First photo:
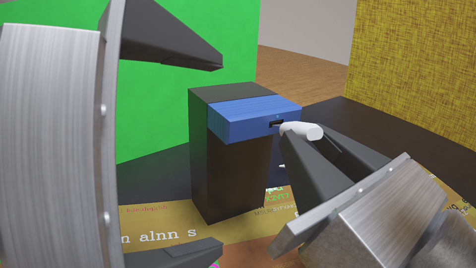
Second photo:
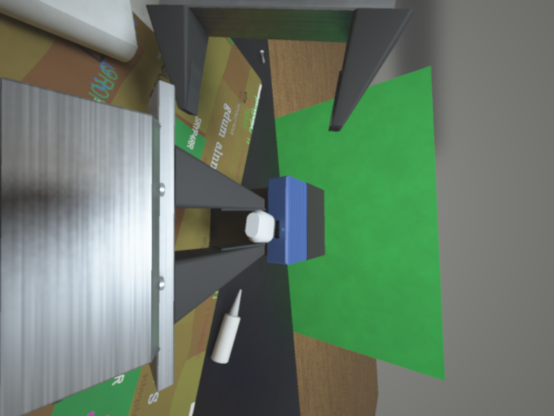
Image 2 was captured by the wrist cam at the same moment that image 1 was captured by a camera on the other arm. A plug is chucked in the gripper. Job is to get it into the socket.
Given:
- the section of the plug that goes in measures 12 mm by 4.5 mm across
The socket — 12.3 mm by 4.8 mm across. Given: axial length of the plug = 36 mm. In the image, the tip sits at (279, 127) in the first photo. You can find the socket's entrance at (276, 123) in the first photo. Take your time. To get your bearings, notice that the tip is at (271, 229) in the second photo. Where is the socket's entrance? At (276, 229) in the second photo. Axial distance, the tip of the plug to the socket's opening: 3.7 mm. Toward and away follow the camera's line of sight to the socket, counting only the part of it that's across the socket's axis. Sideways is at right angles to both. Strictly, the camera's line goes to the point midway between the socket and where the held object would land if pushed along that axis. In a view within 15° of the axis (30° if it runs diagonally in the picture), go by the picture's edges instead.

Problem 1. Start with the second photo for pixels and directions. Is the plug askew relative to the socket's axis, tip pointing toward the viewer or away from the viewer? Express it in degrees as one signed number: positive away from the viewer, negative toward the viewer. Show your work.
Tip at (271, 229)
30 mm back along its center line: (256, 225)
If it were straight, that would be at (241, 229)
The difference has a component of 13.1 px toward the viewer
At about 1.38 px/mm, that's 13.1 / 1.38 = 9.5 mm
Its back end leans asin(9.5 / 30) = 18° that way, so its tip points away from the viewer
Answer: 18

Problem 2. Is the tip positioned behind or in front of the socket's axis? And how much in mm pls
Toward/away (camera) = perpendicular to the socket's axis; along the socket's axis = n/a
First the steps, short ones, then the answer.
The second photo: tip at (271, 229), socket at (276, 229)
The first photo: tip at (279, 127), socket at (276, 123)
Let g be the gap along the axis, d the offset away from the second photo's camera, and s the offset downward in the second photo
s ≈ 0.1 mm
In the second photo it looks 3.2 mm out along the axis: 0.55 g + 0.83 d = 3.2
In the first photo it looks 1.1 mm across the axis (down is positive): 0.82 d - 0.57 s = 1.1
Solving: g = 3.7 mm, d = 1.4 mm
Answer: behind, 1.4 mm

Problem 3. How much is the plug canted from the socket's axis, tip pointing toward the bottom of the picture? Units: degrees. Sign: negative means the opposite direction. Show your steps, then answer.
Tip at (271, 229)
30 mm back along its center line: (256, 225)
If it were straight, that would be at (241, 229)
The difference has a component of 3.7 px toward the top of the picture
At about 1.83 px/mm, that's 3.7 / 1.83 = 2.0 mm
Its back end leans asin(2.0 / 30) = 4° that way, so its tip points toward the bottom of the picture
Answer: 4
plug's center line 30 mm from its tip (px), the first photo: (308, 132)
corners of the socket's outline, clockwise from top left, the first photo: (269, 121), (283, 118), (283, 125), (268, 128)
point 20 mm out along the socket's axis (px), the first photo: (295, 135)
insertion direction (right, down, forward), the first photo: [-0.50, -0.41, 0.77]
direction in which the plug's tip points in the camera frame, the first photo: [-0.42, -0.12, 0.90]
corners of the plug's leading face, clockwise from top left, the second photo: (269, 220), (275, 220), (274, 238), (267, 238)
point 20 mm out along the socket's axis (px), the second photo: (258, 229)
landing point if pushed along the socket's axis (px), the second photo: (274, 229)
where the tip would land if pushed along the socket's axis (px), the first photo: (276, 125)
